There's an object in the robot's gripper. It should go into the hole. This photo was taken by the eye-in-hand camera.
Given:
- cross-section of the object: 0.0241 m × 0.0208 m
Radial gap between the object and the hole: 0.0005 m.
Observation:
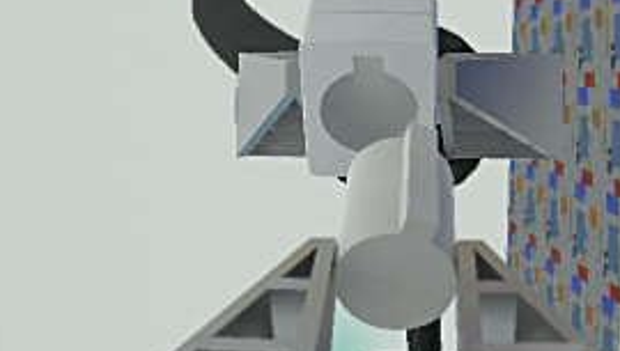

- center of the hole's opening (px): (369, 112)
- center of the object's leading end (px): (400, 183)
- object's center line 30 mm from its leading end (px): (395, 278)
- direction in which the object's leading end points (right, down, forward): [-0.01, -0.48, 0.87]
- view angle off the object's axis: 32.6°
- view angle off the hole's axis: 34.0°
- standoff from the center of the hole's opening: 0.0257 m
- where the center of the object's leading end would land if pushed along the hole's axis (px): (403, 110)

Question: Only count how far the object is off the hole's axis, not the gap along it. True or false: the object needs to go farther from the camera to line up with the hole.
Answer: True

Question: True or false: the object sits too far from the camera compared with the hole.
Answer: False

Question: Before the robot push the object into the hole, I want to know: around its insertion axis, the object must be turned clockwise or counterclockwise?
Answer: Counterclockwise

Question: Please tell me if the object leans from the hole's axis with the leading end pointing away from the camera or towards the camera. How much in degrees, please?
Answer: away, 5.5°
